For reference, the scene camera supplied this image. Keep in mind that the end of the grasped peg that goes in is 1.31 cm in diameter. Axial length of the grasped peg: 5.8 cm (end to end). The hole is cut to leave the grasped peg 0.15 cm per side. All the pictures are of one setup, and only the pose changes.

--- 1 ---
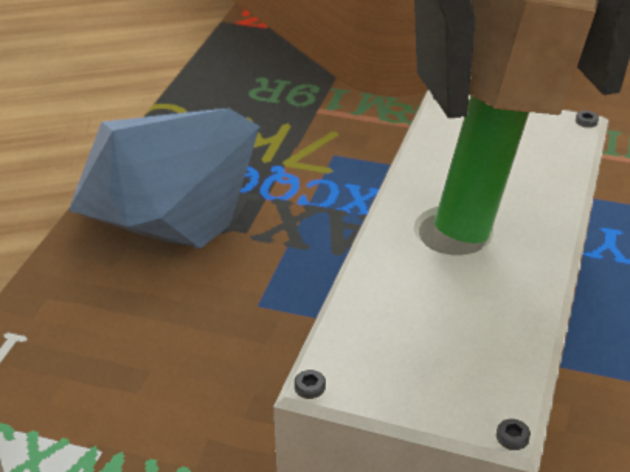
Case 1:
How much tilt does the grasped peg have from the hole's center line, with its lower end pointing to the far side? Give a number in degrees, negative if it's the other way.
-11

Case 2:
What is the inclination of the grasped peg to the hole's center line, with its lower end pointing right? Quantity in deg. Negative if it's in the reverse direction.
-10

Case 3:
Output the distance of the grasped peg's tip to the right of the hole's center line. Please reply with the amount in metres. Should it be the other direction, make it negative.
+0.0019
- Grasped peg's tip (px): (462, 228)
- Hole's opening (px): (453, 229)
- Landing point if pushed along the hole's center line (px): (460, 241)

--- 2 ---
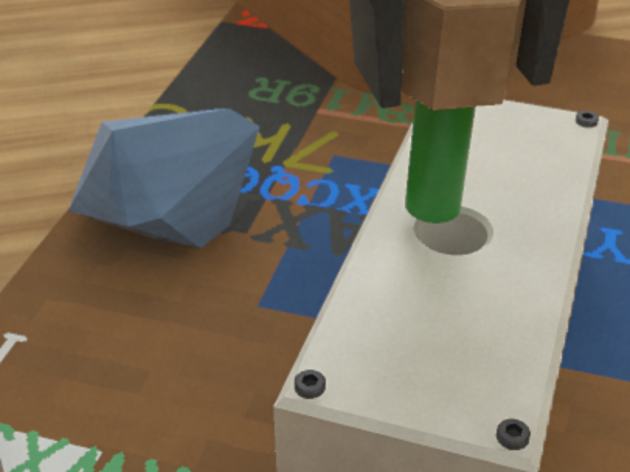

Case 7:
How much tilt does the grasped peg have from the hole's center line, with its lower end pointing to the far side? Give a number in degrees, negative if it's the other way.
0

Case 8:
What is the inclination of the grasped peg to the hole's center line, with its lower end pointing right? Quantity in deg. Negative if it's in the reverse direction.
-2

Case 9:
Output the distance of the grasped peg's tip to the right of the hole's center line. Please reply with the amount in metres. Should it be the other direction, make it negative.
-0.0052
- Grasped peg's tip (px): (432, 205)
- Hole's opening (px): (453, 229)
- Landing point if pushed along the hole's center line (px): (431, 221)

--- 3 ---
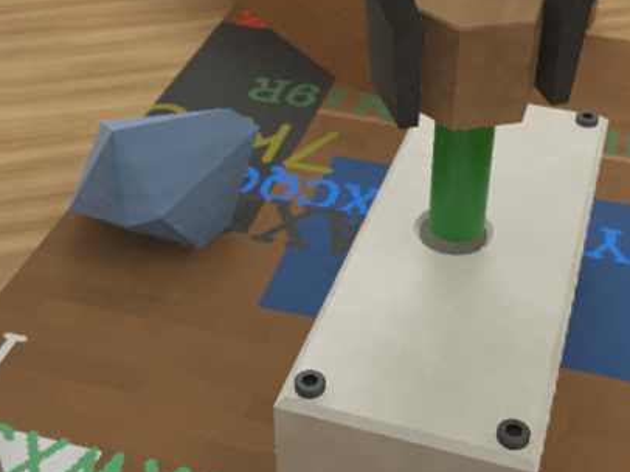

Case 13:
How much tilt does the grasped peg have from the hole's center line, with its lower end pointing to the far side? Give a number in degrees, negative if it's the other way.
0

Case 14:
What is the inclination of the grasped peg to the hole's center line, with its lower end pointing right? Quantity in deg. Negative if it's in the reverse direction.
0

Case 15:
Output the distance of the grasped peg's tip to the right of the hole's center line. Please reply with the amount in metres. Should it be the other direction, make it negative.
+0.0005
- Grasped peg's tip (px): (456, 224)
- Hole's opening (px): (453, 229)
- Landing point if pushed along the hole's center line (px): (455, 231)

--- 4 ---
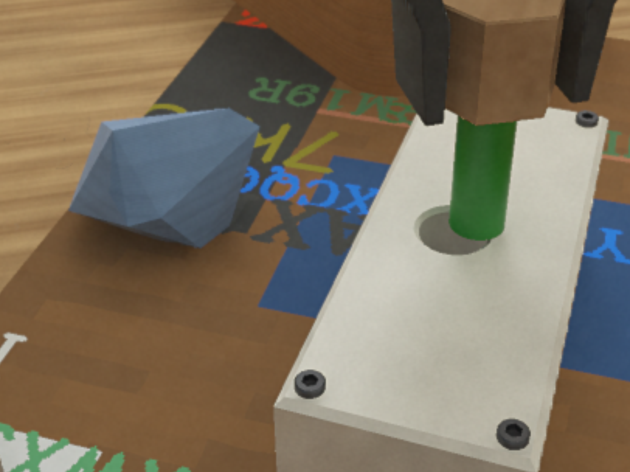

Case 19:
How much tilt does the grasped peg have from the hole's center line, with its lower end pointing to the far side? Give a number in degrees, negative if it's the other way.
-2

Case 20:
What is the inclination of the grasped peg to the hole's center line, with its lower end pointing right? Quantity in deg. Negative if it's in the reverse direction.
0

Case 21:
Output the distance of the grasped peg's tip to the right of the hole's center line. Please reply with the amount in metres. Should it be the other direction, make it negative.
+0.0052
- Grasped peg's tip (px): (476, 223)
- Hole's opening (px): (453, 229)
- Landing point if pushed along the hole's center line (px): (476, 224)

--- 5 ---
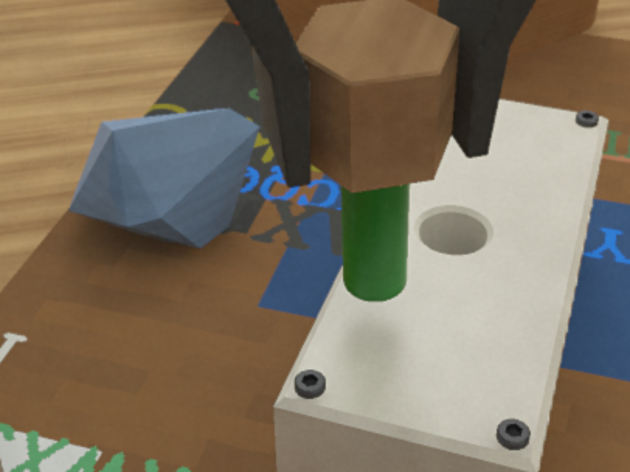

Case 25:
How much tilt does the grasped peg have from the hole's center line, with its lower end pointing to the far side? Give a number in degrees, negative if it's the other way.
+3

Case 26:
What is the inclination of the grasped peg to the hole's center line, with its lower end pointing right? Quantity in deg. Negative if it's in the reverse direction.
+1

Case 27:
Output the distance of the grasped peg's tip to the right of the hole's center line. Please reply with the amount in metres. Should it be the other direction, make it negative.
-0.0163
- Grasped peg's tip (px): (375, 278)
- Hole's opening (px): (453, 229)
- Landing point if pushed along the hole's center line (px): (373, 311)

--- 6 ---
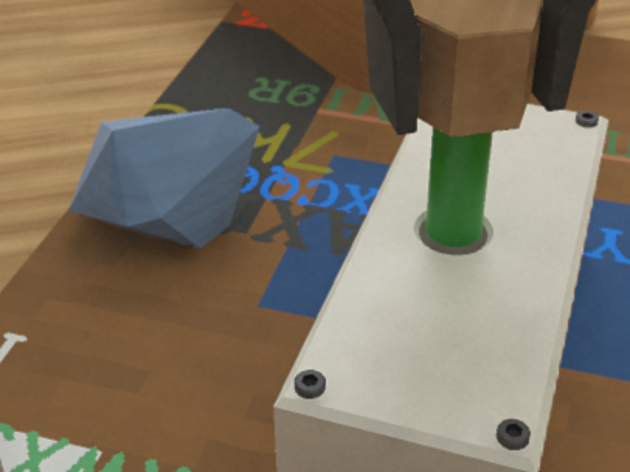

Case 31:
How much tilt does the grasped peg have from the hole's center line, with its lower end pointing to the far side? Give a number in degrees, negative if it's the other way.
0

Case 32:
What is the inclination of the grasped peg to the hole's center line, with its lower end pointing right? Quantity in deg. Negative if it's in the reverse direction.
0

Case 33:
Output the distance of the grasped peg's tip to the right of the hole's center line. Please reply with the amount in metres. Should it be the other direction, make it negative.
0.0000
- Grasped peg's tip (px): (453, 228)
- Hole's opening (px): (453, 229)
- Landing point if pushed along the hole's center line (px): (453, 229)
